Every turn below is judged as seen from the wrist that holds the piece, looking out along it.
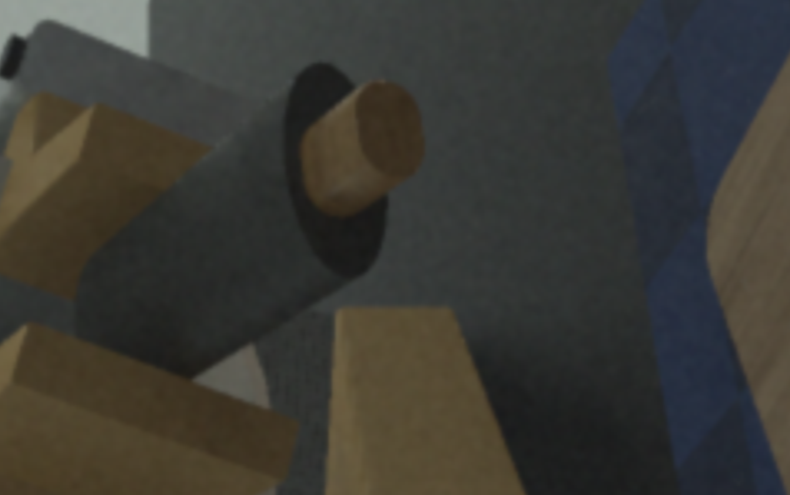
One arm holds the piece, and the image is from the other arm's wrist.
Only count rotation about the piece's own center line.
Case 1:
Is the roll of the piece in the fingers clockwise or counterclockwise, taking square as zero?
Clockwise
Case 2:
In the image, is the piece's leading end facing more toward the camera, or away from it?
Toward
